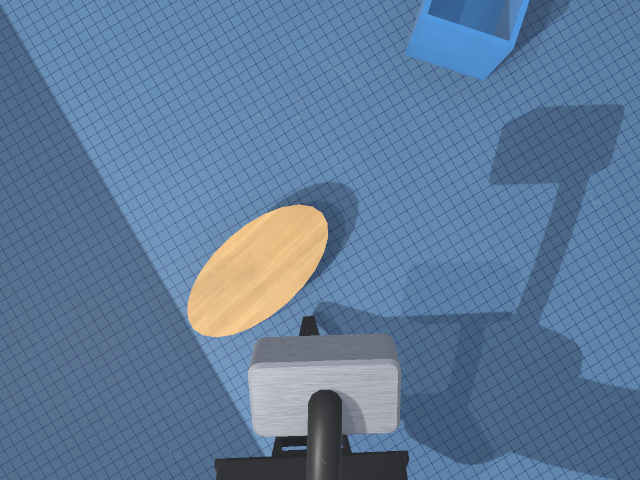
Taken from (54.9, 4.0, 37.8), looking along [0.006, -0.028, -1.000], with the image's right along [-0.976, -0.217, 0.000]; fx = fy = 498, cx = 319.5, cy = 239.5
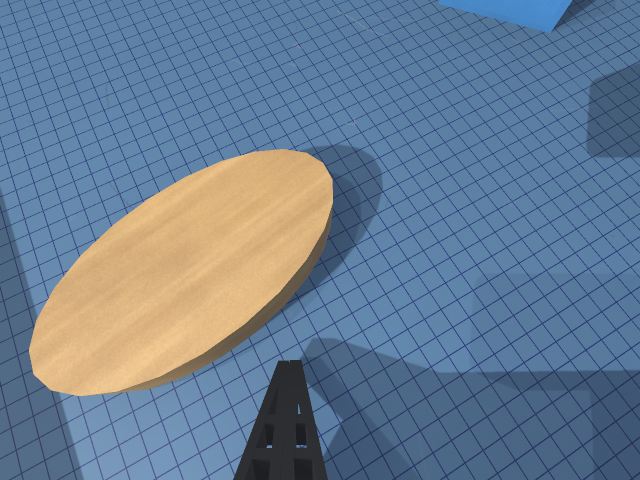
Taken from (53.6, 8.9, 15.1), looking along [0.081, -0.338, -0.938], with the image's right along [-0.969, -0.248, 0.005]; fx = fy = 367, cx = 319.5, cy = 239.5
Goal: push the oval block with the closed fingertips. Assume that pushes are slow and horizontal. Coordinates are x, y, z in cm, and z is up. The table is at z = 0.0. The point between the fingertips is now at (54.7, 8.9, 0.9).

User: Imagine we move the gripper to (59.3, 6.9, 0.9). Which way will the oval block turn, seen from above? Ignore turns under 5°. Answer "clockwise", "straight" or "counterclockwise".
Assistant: clockwise
